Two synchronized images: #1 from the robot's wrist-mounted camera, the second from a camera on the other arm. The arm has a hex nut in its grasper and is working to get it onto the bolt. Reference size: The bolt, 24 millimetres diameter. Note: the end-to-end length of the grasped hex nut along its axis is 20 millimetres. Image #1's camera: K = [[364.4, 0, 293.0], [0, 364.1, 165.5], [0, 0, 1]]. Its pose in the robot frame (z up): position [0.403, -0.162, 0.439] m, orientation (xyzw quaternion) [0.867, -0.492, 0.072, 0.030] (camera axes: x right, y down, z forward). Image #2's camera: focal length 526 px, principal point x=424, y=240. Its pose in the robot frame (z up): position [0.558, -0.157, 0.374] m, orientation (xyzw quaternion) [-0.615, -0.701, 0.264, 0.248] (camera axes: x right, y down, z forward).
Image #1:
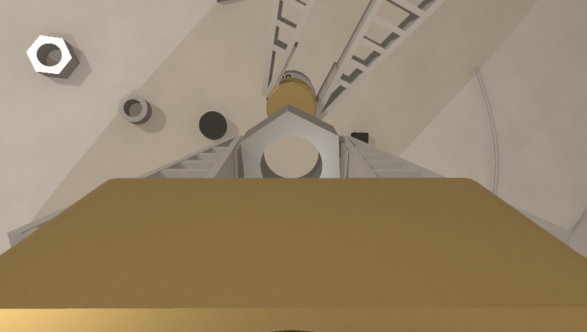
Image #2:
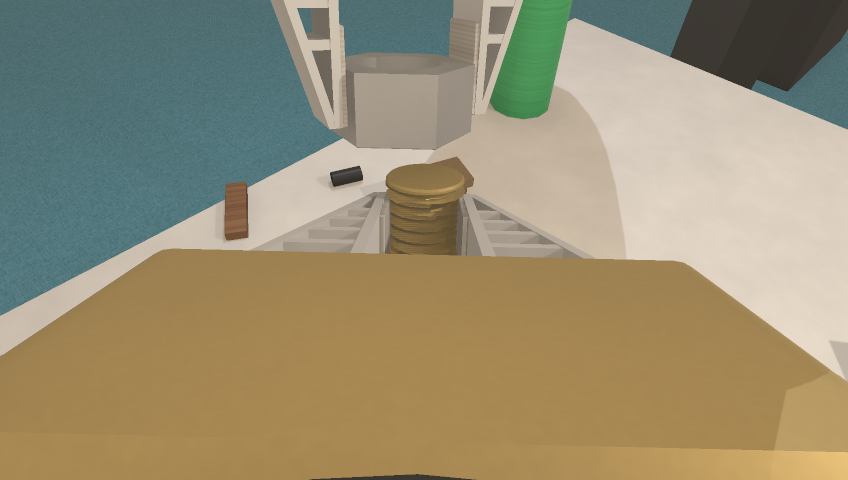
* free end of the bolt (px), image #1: x=291, y=108
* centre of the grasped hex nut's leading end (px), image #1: x=291, y=152
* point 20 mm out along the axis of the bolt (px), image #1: x=291, y=115
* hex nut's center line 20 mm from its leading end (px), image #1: x=291, y=165
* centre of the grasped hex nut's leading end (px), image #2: x=399, y=130
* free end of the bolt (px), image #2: x=425, y=175
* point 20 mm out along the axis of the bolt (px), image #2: x=426, y=107
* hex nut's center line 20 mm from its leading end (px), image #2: x=399, y=63
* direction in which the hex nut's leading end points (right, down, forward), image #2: [-0.02, 0.89, 0.46]
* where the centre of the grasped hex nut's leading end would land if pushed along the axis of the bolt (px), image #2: x=399, y=157
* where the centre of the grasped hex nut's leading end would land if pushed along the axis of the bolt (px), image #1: x=291, y=147
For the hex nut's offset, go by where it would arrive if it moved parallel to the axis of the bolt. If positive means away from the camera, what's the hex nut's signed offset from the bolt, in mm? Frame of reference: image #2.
+17.0 mm
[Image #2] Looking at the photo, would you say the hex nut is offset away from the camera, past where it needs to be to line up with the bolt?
Yes
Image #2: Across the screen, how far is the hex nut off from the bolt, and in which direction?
7.9 mm to the left
